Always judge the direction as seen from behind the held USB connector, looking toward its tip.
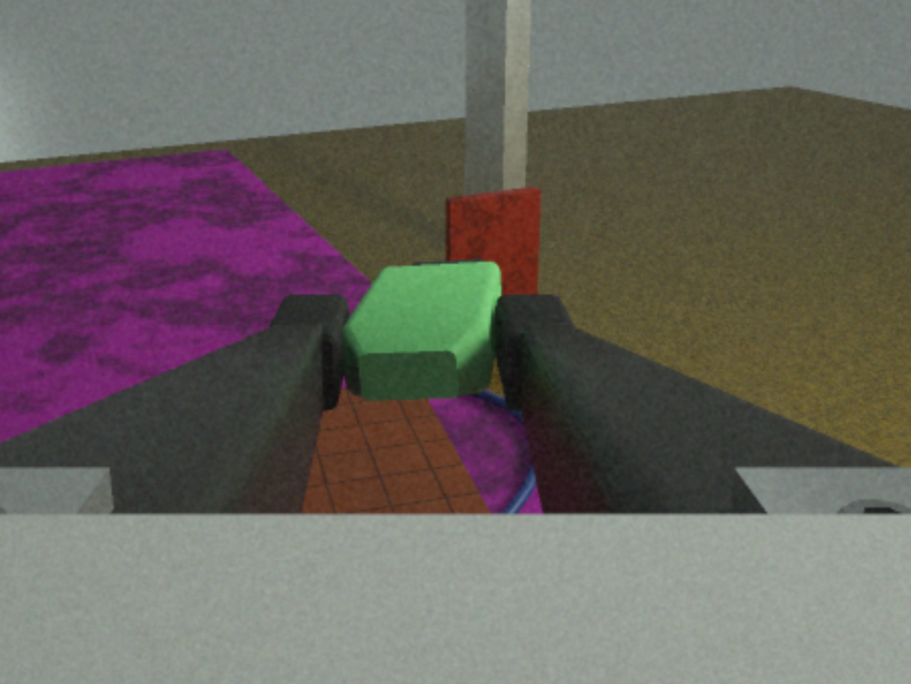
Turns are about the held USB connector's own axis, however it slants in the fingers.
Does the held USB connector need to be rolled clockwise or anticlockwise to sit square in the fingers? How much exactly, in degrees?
clockwise, 5°
